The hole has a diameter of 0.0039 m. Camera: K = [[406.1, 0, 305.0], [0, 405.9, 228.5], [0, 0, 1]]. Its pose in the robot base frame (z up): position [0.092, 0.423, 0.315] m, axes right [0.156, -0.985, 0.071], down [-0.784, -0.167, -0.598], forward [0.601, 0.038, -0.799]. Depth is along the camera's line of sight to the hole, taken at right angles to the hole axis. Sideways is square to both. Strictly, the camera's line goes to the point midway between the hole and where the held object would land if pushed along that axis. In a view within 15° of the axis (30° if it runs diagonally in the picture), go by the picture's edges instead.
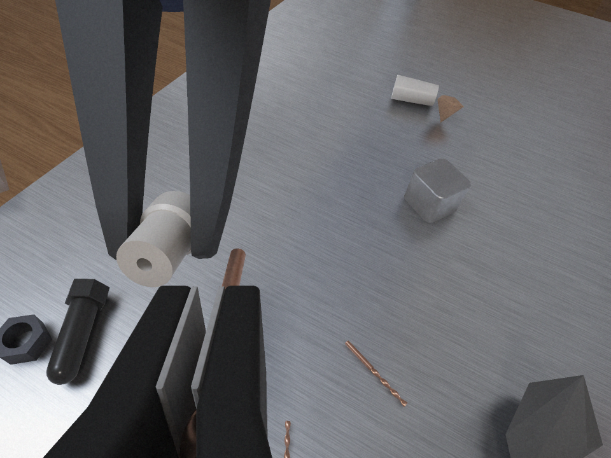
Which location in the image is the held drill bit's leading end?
(238, 253)

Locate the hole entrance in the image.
(144, 264)

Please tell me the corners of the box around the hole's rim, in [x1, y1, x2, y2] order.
[136, 258, 152, 271]

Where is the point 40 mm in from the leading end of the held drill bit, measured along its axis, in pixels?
(198, 421)

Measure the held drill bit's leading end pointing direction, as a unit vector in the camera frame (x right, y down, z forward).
[0.00, -0.54, 0.84]

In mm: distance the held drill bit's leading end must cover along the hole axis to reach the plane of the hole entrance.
1 mm

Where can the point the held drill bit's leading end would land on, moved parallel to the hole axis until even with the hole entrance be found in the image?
(239, 250)

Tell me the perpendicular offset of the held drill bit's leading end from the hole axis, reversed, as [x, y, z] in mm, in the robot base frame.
[-3.2, 23.2, -8.7]

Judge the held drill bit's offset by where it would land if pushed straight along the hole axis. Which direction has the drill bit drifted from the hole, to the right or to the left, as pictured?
It has drifted to the right.

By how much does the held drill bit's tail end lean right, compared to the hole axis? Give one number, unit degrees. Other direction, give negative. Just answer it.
6

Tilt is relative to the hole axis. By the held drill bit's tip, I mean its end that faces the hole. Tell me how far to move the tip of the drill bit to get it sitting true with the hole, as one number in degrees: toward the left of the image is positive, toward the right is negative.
-6°

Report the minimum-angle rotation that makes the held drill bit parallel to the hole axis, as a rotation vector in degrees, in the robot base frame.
[-3, 0, -7]

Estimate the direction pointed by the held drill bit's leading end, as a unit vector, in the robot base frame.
[0.93, 0.12, -0.35]

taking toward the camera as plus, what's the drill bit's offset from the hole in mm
+19 mm

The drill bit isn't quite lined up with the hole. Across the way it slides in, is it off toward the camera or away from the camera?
toward

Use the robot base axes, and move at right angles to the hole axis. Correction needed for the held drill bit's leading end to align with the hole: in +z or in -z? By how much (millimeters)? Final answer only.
-z, 9 mm
